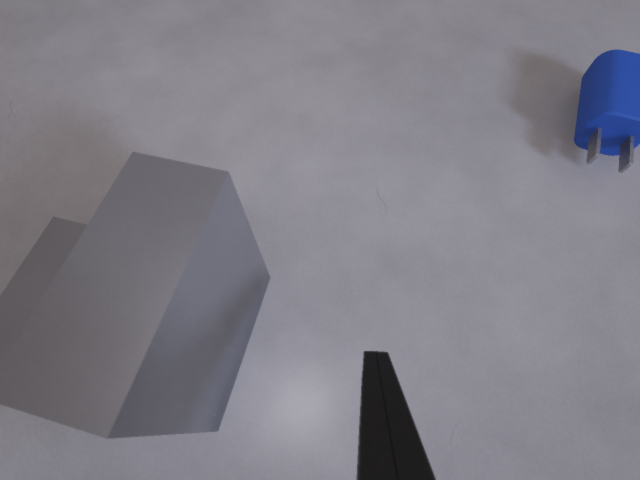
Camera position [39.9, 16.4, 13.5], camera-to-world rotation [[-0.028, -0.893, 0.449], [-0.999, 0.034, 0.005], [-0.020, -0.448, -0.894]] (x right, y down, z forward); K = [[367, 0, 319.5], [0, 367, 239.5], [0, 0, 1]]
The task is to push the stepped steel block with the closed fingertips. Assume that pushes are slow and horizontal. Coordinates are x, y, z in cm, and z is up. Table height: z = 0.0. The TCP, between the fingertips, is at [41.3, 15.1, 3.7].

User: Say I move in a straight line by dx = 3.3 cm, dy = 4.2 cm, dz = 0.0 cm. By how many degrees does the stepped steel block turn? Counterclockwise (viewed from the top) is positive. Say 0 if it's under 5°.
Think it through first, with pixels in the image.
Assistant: The push goes from [374, 362] to [221, 250].
In the image, it goes mostly left.
The center of mass is at [152, 311]. Projected to the push's height, it's at [134, 299].
The push's line passes above the center of mass.
Pushing left, above the center of mass, turns it counterclockwise.
Answer: 6

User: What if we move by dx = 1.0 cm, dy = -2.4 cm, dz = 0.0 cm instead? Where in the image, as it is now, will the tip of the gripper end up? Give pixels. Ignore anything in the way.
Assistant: [462, 320]

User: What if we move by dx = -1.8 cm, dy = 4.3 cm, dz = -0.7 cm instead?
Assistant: [206, 445]
